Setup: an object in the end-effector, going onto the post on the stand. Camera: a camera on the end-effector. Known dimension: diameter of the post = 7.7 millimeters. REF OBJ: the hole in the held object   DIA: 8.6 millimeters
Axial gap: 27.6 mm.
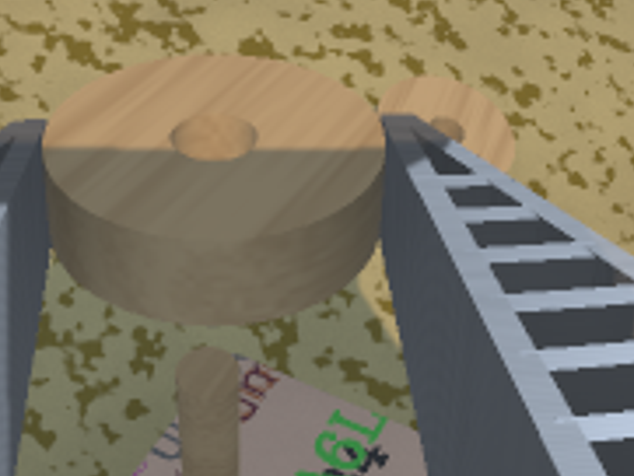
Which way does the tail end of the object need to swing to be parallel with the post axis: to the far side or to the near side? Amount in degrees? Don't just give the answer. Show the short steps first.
If it were straight, the object would be seen about 43° from end-on
It's seen about 54° from end-on
Its tail end leans 54 - 43 = 11° to the far side, so its leading end points to the near side
Final answer: Near side, 11°
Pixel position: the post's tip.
[207, 372]
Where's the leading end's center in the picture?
[214, 220]
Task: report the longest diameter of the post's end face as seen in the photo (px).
65 px
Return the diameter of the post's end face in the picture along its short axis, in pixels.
52 px
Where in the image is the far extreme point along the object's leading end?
[211, 132]
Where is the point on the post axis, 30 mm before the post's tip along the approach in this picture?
[202, 200]
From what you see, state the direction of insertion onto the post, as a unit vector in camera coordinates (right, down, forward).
[0.00, 0.83, 0.56]
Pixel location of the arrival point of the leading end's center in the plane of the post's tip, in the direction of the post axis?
[217, 376]
